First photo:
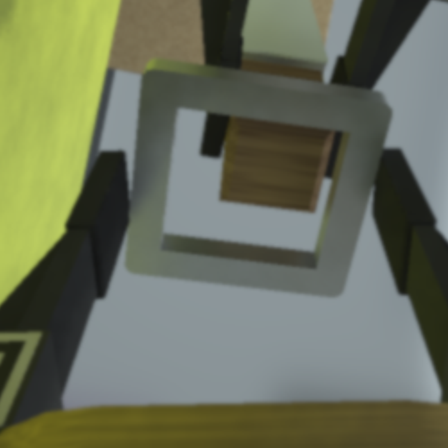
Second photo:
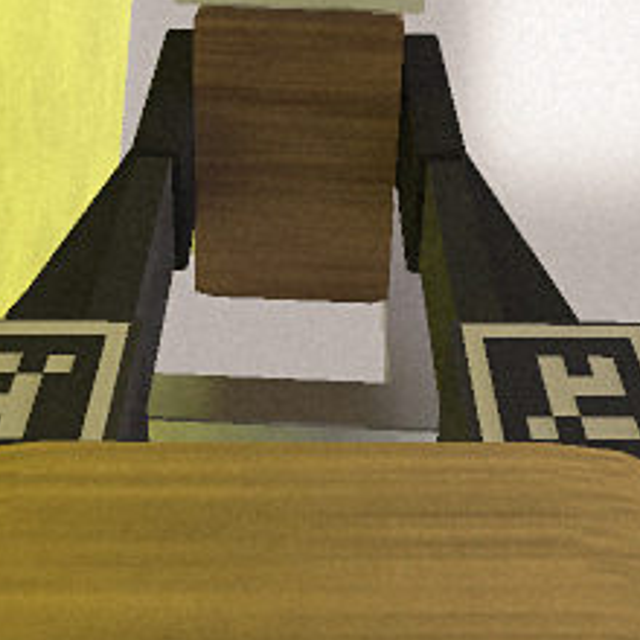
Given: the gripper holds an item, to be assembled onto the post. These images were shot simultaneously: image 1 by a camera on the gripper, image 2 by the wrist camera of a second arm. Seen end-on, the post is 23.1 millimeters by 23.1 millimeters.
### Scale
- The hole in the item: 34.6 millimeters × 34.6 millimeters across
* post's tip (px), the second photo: (297, 256)
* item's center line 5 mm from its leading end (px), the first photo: (251, 190)
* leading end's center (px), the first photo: (251, 178)
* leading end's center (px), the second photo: (254, 288)
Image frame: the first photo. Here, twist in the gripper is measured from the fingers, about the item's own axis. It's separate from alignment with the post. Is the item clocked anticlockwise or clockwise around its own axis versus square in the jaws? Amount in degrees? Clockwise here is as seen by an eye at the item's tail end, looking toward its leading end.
clockwise, 9°
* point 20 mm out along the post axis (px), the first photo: (278, 222)
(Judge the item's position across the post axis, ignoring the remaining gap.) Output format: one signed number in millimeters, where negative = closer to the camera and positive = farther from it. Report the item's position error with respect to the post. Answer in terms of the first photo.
-1.1
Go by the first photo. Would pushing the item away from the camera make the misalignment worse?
No
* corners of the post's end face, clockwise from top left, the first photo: (240, 126), (325, 139), (309, 210), (228, 199)
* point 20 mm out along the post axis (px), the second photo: (293, 384)
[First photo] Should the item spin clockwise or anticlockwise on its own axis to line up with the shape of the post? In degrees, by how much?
0°
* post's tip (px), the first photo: (275, 170)
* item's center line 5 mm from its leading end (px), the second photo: (254, 321)
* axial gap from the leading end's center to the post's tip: 5.1 mm
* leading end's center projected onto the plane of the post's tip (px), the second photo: (255, 255)
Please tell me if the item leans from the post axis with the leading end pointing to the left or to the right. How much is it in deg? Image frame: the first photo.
0°
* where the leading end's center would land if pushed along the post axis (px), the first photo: (251, 166)
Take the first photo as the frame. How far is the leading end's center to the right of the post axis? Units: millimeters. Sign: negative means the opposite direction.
-5.4
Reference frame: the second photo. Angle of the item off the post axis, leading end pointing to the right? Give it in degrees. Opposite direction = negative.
0
